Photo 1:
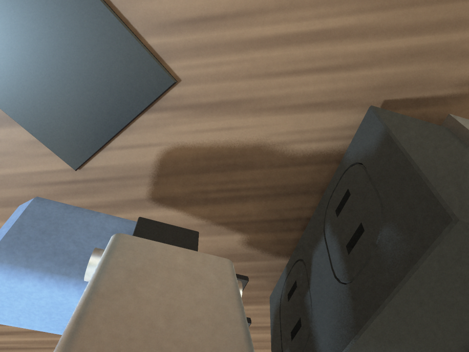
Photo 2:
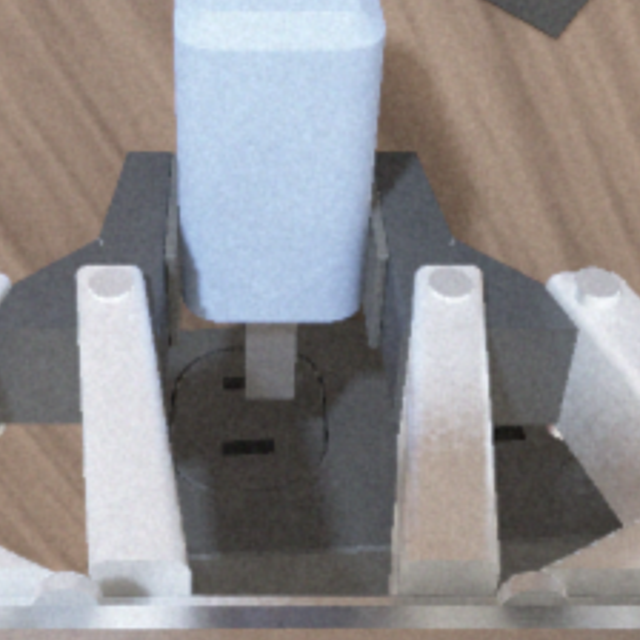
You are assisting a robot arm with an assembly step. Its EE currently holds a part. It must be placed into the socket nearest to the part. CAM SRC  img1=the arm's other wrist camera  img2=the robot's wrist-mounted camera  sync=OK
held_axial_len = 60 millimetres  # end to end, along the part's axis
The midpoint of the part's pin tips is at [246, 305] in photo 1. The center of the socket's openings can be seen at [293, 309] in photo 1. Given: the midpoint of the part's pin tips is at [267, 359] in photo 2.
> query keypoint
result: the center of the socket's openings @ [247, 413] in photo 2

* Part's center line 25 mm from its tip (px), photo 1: [153, 285]
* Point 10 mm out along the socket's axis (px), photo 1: [260, 301]
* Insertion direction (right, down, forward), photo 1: [0.96, 0.25, 0.09]
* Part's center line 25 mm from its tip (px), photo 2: [271, 218]
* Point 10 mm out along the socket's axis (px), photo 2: [242, 362]
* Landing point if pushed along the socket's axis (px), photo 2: [275, 440]
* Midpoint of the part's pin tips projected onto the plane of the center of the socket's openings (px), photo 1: [300, 318]

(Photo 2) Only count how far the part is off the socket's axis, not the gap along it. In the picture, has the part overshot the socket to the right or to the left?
It has overshot to the right.

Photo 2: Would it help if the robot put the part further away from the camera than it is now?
Yes

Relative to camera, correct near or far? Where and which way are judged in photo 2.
Far

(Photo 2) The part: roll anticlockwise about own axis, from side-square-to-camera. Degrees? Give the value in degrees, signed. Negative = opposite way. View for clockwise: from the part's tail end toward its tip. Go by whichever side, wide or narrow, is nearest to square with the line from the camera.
3

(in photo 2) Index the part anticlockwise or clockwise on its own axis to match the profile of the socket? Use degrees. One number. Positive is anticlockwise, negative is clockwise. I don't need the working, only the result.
0

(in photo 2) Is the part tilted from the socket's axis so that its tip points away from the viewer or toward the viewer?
Away

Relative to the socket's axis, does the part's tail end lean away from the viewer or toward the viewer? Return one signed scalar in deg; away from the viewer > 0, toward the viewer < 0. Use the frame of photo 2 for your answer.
-5

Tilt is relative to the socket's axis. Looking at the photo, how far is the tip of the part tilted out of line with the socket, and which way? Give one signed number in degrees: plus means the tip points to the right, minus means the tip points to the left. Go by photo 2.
-5°

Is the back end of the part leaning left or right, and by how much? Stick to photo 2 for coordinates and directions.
Right, 5°

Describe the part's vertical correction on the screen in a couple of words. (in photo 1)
Move it up

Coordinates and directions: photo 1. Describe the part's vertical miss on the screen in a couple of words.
Too far down

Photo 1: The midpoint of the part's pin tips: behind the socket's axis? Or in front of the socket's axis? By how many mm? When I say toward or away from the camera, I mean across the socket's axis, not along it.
In front, 6.5 mm

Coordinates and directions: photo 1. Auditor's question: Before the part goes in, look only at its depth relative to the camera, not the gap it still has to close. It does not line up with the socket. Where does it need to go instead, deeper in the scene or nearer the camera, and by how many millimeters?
Deeper in the scene, 6.5 mm

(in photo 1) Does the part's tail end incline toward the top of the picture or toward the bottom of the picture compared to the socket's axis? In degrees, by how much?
Down, 1°
